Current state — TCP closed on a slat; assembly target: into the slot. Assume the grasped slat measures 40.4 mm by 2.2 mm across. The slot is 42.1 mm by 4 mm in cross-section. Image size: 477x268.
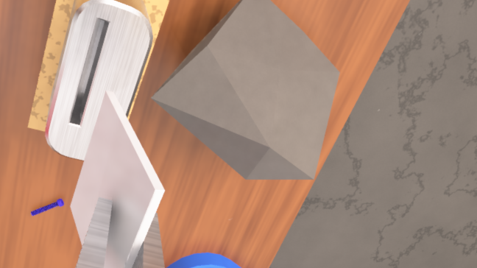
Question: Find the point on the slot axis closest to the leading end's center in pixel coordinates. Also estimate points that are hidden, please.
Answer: (86, 145)

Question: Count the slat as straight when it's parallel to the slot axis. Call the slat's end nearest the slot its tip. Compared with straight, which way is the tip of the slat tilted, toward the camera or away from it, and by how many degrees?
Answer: Toward the camera, 3°

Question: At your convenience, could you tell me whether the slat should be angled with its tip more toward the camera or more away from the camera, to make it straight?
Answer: Away

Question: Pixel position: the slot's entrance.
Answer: (88, 75)

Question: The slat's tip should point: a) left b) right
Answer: b

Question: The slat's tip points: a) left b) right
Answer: a

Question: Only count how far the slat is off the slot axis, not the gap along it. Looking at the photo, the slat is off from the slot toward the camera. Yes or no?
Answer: No

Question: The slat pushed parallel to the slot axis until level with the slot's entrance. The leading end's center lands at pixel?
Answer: (91, 81)

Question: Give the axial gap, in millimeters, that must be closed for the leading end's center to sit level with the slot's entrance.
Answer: 50 mm

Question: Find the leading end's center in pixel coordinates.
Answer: (90, 152)

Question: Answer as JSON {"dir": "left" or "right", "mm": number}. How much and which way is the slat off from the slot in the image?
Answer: {"dir": "right", "mm": 1}

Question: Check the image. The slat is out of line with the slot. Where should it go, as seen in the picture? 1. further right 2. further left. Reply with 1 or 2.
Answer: 2

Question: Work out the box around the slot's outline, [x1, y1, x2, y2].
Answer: [69, 19, 109, 126]

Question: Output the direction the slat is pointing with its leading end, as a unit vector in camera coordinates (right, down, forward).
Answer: [-0.40, -0.63, 0.67]

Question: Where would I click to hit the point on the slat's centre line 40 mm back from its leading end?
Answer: (127, 248)

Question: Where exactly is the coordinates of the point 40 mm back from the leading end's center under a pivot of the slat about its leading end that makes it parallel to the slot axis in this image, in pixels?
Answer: (89, 244)
